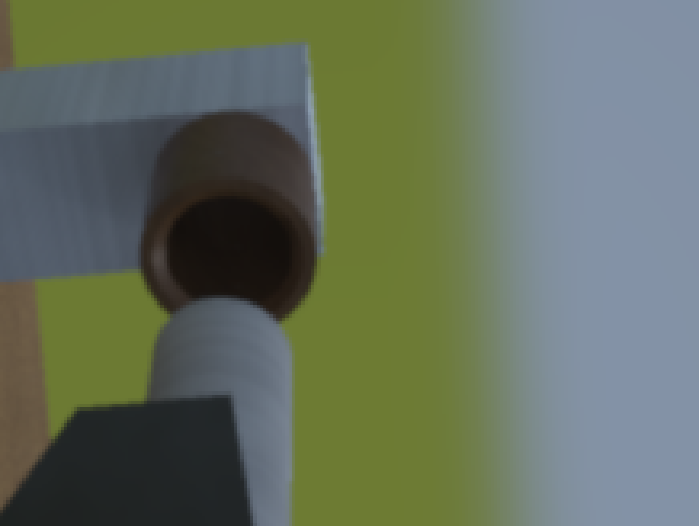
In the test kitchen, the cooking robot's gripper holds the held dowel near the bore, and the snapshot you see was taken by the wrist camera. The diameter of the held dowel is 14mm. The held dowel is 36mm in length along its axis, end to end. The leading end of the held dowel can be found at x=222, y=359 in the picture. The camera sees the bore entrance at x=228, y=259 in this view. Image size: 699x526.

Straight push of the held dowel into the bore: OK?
Yes. It's lined up and straight, so slide it straight in.
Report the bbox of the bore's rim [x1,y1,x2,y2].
[163, 200, 292, 315]
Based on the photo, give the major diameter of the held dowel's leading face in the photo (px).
139
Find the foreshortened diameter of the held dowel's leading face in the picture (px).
118
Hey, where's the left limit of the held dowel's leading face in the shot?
x=152, y=354
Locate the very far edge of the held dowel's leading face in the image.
x=217, y=417
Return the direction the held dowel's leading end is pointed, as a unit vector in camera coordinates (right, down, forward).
[-0.02, -0.54, 0.84]
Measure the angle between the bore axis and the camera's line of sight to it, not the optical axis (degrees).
27
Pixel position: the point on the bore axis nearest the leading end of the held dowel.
x=220, y=359
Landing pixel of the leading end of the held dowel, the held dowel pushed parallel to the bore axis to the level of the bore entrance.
x=229, y=259
